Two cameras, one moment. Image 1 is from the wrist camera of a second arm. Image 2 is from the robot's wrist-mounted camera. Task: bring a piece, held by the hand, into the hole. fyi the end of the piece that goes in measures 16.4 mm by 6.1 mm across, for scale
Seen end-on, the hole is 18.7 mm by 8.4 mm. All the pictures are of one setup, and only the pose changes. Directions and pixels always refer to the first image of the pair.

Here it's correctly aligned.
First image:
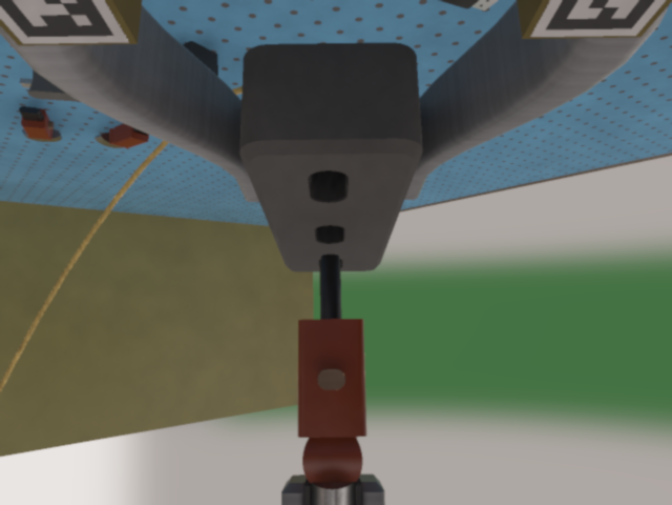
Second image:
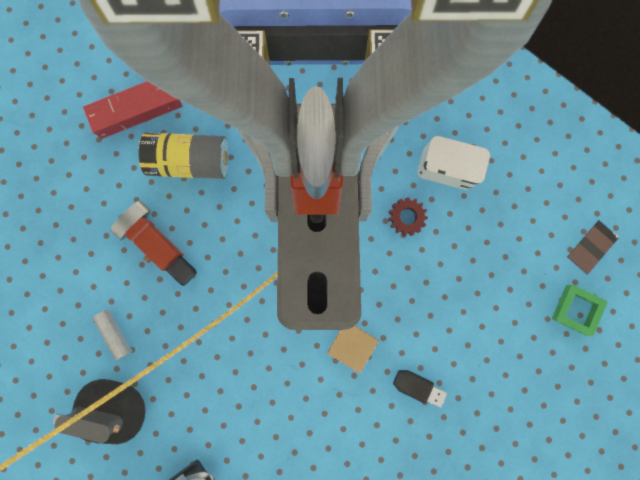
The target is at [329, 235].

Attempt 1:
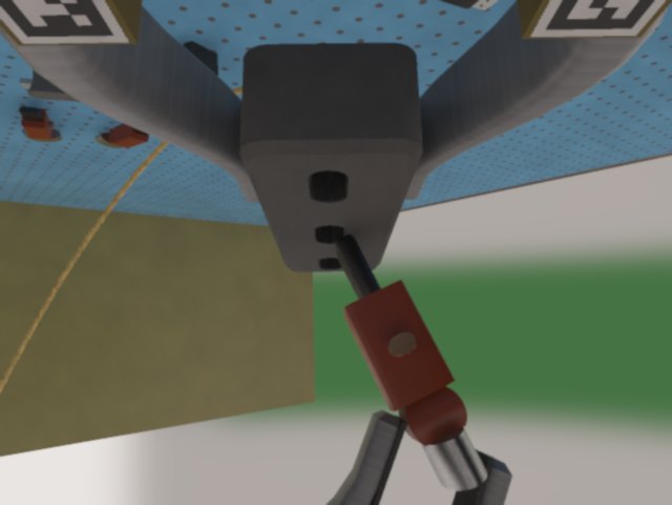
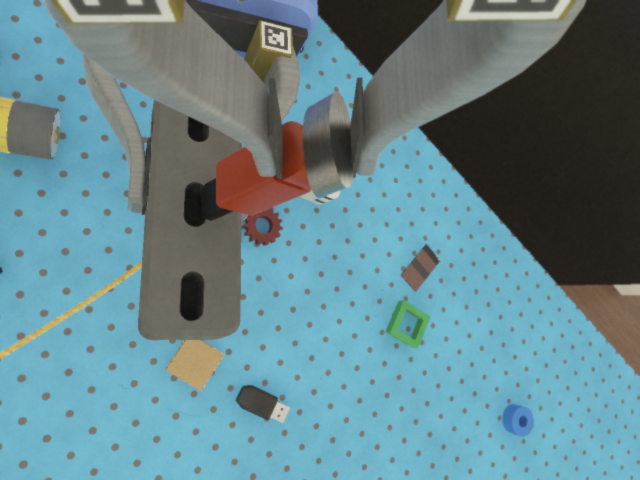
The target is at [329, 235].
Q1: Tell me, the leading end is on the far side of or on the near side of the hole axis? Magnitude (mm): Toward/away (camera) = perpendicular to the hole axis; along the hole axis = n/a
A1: 0 mm
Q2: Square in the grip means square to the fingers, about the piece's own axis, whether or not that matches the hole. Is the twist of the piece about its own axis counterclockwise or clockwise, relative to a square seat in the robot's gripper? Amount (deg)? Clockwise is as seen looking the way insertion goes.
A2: counterclockwise, 4°
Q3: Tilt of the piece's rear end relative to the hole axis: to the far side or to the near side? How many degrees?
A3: near side, 2°
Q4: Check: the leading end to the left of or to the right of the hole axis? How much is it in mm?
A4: right, 4 mm
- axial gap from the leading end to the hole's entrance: 3 mm

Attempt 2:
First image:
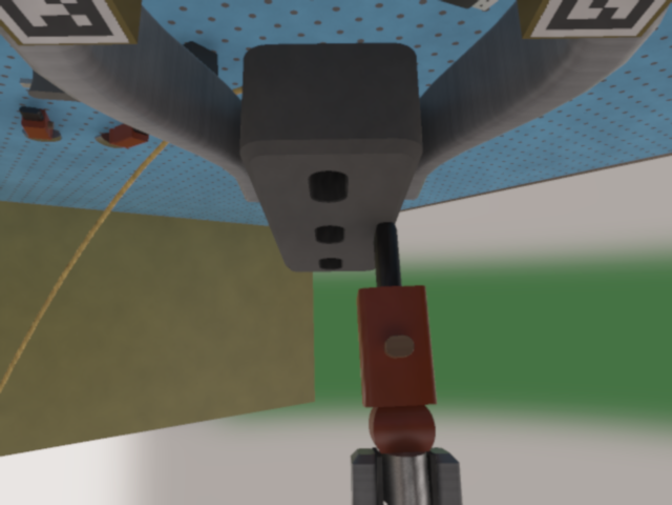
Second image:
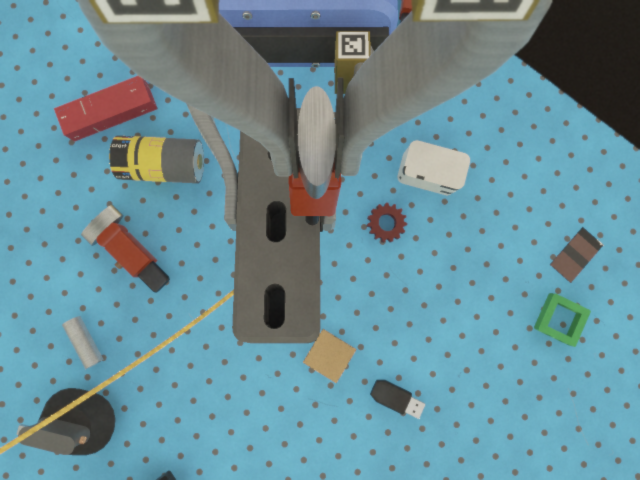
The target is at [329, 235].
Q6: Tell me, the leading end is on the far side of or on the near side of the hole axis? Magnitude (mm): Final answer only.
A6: near side, 5 mm
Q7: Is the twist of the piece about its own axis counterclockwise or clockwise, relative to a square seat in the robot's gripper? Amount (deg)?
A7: 0°
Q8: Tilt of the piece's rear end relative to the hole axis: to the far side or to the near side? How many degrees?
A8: near side, 1°
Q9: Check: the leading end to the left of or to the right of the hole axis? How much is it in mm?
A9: right, 16 mm
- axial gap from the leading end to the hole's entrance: 0 mm

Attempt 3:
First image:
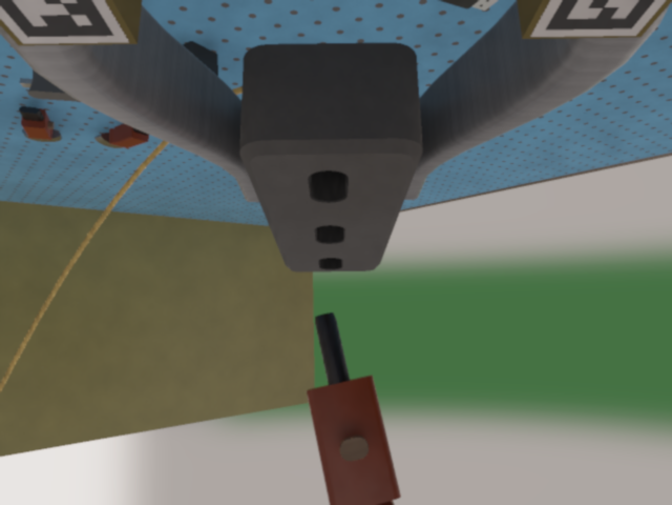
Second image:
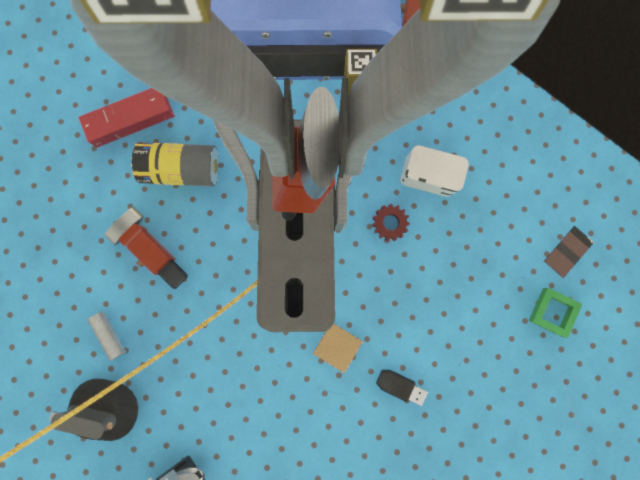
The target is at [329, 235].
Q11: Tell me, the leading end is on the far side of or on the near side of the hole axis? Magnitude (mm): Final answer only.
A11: near side, 1 mm
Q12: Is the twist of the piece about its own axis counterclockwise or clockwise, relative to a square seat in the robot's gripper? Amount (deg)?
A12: 0°
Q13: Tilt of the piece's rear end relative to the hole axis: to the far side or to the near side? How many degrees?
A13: far side, 1°
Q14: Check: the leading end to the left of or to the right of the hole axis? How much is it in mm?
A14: left, 2 mm
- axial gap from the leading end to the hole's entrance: 25 mm

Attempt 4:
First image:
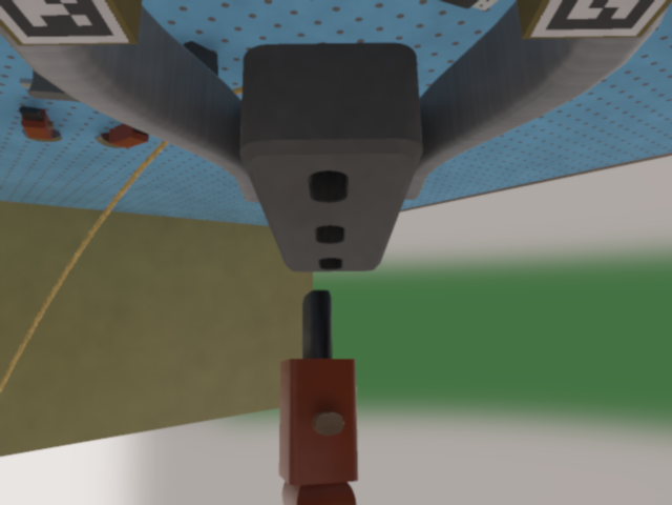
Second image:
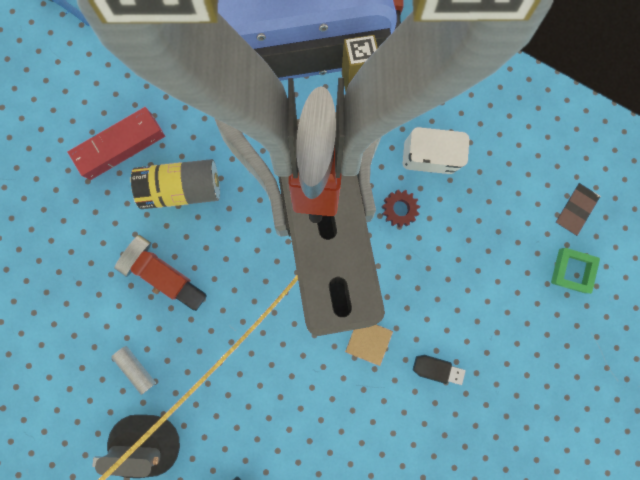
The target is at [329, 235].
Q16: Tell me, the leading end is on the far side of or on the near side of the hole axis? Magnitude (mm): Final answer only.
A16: near side, 2 mm
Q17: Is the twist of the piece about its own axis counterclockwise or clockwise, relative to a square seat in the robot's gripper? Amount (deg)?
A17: clockwise, 6°
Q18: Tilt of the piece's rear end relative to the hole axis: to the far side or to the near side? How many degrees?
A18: 0°
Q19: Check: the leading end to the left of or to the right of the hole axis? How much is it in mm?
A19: left, 4 mm
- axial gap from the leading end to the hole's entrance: 18 mm
